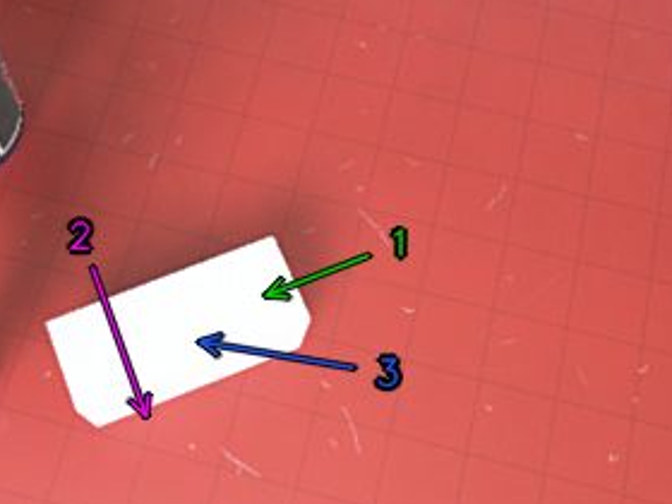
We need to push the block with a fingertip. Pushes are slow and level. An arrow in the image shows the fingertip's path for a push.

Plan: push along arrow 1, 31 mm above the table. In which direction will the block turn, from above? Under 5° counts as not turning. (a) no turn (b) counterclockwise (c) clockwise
a

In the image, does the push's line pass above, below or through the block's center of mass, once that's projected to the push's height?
Through it

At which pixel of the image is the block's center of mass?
[181, 335]

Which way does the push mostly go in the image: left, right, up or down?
left
